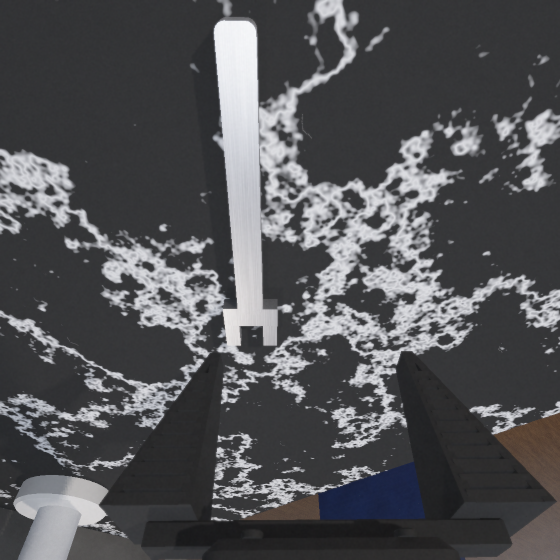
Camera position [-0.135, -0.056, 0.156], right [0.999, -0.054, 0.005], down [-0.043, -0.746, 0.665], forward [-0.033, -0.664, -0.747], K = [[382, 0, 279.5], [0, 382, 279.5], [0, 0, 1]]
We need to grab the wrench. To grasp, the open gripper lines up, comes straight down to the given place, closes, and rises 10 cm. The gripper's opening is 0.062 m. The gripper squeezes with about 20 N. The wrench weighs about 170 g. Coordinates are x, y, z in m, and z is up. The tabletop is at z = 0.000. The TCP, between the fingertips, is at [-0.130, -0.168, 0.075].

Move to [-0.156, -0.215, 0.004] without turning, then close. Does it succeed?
Yes
